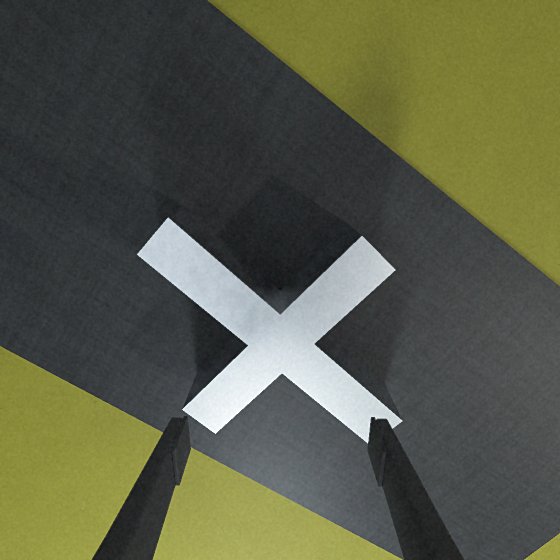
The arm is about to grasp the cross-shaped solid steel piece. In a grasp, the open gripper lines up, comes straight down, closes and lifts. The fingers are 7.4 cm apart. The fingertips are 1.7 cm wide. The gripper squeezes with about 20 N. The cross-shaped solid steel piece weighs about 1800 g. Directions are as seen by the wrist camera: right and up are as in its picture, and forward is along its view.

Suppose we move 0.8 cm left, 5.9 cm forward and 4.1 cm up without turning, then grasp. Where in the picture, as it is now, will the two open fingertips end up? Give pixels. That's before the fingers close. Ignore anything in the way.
[203, 317] and [329, 318]

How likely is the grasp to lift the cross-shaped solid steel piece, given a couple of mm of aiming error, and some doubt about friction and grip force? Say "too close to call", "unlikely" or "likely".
too close to call

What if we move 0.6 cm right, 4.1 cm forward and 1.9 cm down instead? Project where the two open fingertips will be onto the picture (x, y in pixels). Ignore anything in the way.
[220, 433] and [360, 434]

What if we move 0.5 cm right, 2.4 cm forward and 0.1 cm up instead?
[211, 409] and [365, 409]

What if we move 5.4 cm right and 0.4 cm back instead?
[320, 436] and [505, 437]

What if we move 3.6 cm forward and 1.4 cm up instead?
[207, 375] and [350, 375]

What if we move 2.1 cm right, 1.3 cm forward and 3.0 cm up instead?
[244, 353] and [408, 353]

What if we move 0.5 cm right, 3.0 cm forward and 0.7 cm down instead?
[214, 420] and [362, 421]

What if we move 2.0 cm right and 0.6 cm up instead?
[238, 419] and [417, 420]

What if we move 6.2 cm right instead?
[339, 432] and [518, 433]
